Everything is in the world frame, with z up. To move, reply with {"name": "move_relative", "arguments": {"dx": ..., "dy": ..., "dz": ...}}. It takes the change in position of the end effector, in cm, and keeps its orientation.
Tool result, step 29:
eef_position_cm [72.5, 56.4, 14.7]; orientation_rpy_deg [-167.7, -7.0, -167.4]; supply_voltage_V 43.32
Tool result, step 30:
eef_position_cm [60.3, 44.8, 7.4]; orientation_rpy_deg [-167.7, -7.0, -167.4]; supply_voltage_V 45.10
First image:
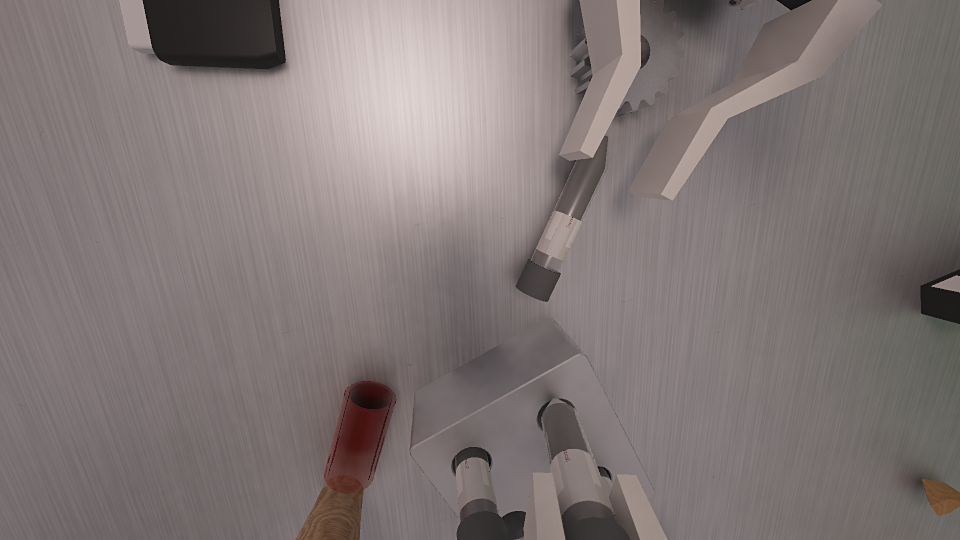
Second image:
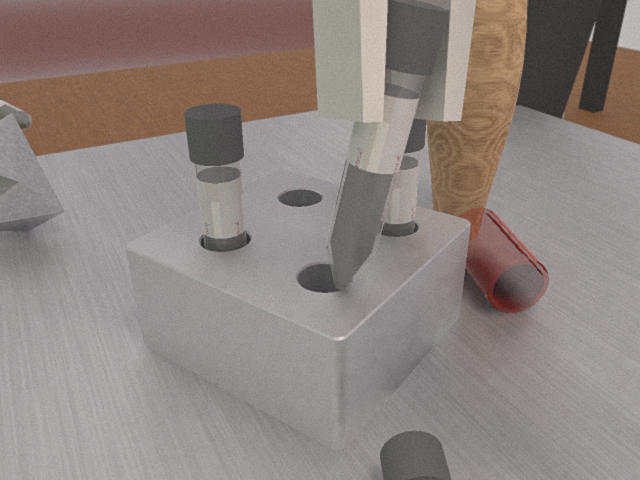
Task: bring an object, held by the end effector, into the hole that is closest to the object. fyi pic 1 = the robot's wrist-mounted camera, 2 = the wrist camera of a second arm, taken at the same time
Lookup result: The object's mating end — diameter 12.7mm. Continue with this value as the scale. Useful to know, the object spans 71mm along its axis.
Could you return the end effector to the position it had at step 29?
{"name": "move_relative", "arguments": {"dx": 12.2, "dy": 11.6, "dz": 7.3}}
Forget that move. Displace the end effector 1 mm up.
{"name": "move_relative", "arguments": {"dx": 0.0, "dy": 0.0, "dz": 0.1}}
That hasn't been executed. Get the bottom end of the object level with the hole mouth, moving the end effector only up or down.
{"name": "move_relative", "arguments": {"dx": 0.0, "dy": 0.0, "dz": 0.0}}
